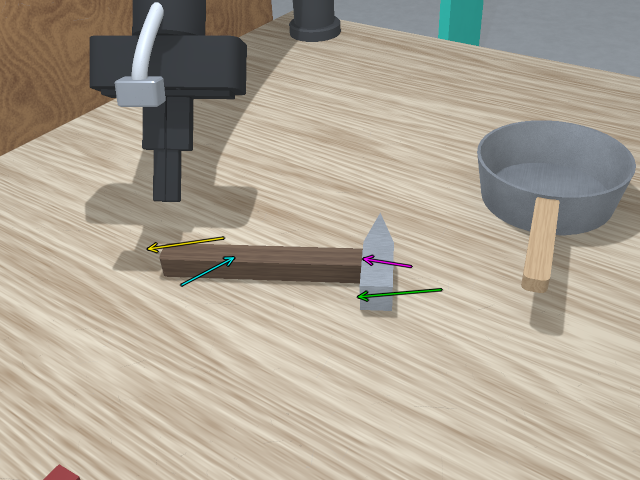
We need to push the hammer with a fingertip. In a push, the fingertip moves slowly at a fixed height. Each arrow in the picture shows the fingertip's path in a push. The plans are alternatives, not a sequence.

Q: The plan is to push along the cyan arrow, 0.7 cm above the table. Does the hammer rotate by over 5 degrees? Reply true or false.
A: true

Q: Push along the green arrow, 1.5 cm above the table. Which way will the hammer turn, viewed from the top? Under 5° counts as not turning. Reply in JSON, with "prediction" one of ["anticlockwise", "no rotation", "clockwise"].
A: {"prediction": "clockwise"}

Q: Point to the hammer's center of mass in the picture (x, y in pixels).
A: [365, 265]
